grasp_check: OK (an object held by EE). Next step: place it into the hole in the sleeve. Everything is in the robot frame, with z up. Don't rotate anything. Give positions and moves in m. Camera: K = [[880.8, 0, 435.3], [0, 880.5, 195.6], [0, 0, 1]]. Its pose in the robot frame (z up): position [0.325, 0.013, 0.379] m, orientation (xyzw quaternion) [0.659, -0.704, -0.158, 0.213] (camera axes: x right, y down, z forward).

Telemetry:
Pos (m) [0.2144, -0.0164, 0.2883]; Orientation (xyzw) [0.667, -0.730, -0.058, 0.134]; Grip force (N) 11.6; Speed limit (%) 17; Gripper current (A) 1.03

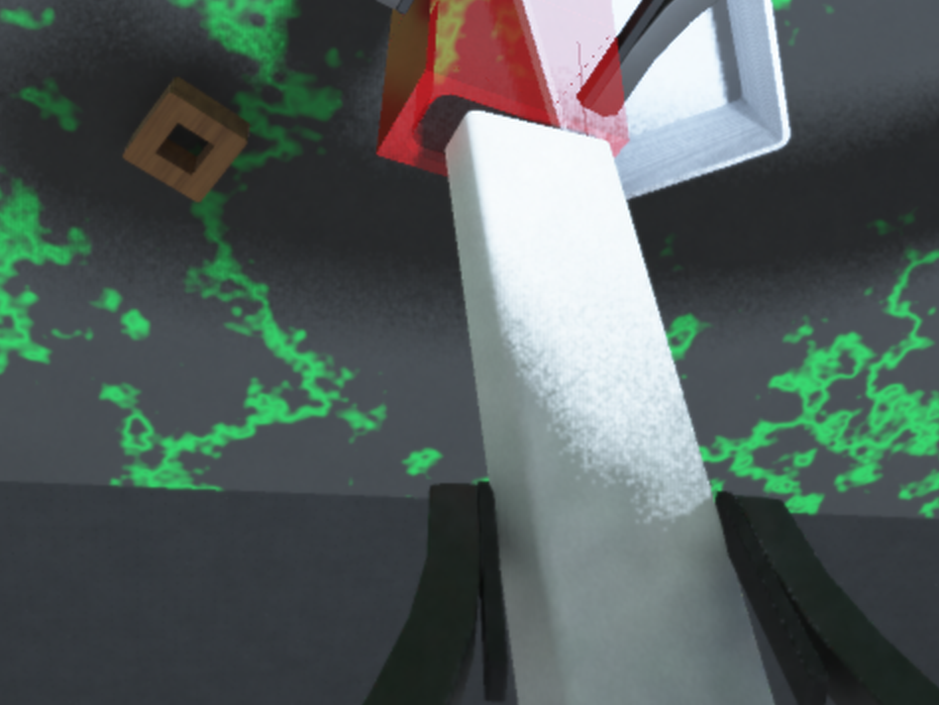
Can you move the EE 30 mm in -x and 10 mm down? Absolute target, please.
[0.1844, -0.0164, 0.2783]
